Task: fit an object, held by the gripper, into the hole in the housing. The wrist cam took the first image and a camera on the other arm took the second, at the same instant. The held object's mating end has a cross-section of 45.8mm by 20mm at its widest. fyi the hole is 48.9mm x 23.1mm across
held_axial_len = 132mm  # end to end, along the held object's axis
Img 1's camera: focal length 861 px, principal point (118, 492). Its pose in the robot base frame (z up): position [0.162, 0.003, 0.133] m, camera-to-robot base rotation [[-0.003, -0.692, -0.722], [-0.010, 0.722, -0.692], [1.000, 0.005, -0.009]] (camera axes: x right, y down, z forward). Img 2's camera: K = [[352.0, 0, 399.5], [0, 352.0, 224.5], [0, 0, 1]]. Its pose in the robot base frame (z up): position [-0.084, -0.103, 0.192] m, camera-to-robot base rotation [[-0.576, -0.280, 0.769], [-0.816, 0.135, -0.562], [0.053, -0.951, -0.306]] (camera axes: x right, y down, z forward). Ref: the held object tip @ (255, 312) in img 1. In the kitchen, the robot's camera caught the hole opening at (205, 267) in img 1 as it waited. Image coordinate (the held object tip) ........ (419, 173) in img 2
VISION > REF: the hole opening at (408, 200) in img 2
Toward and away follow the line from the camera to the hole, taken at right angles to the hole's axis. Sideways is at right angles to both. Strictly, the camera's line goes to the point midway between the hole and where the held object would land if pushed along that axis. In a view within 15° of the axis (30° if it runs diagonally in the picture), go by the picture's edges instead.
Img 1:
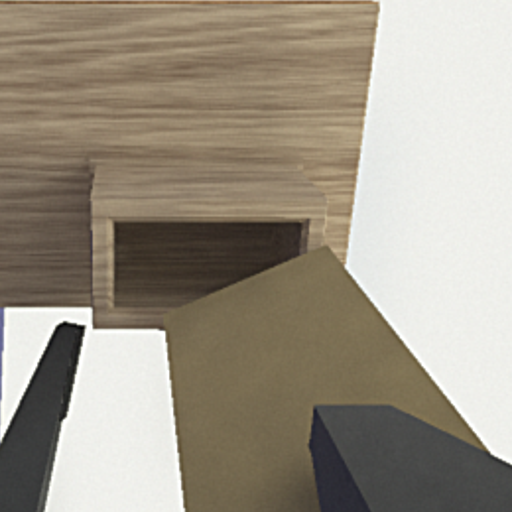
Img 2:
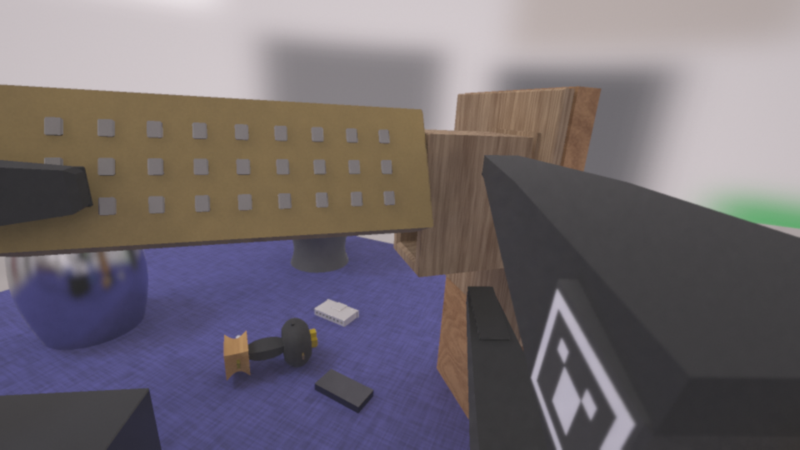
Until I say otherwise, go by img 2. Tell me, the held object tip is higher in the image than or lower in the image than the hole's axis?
Higher

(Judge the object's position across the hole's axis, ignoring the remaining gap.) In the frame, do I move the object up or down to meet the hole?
down

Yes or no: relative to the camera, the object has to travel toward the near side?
No

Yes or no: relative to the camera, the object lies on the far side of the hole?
No

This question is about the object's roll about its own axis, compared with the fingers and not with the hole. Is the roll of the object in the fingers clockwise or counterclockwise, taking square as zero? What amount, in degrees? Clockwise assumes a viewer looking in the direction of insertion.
24° counterclockwise

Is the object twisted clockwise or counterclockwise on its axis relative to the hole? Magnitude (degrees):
24° counterclockwise

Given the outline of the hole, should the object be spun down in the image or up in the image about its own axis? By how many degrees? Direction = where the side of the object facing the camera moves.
24° down

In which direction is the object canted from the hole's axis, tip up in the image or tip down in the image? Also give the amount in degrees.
0°
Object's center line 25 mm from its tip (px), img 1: (268, 345)
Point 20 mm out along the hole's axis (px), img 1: (212, 290)
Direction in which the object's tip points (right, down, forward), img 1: [0.01, -0.50, 0.86]
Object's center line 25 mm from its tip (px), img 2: (359, 174)
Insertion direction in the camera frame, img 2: [0.94, -0.05, 0.33]
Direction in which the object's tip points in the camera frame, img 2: [0.94, -0.05, 0.33]
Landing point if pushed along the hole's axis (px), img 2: (420, 173)
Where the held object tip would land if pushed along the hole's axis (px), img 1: (255, 312)

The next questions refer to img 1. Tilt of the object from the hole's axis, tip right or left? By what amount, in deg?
0°
